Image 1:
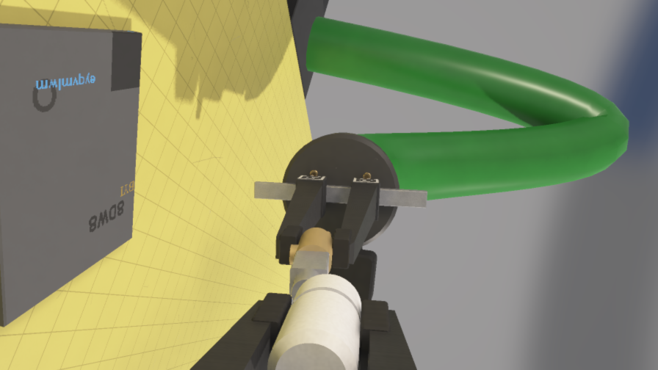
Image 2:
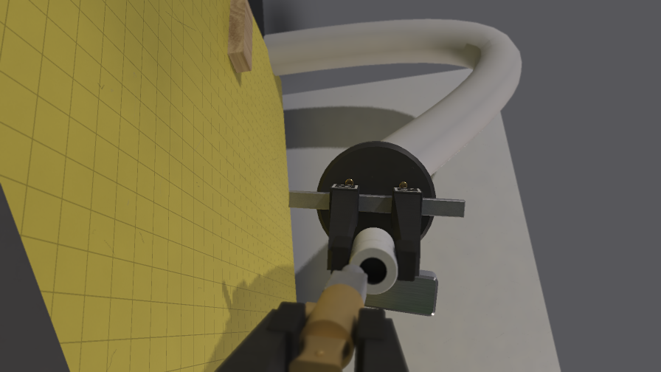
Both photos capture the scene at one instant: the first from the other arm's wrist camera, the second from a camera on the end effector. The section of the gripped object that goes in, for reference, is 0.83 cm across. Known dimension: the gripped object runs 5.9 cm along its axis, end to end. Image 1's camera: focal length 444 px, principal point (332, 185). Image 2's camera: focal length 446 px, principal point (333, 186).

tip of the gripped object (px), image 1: (306, 293)
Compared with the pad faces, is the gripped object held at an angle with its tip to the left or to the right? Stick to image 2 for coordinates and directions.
right
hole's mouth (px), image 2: (372, 271)
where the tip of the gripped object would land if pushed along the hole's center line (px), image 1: (302, 303)
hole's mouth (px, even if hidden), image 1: (327, 305)
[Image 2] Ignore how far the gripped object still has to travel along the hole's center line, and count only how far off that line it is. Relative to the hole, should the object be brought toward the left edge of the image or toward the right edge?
It should be brought toward the right edge.
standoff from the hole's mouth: 6.9 mm
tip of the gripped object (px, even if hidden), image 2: (352, 276)
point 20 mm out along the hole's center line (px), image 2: (372, 292)
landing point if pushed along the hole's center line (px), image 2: (353, 269)
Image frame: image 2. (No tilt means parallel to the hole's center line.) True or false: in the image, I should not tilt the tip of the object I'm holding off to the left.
False
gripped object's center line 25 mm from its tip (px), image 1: (312, 263)
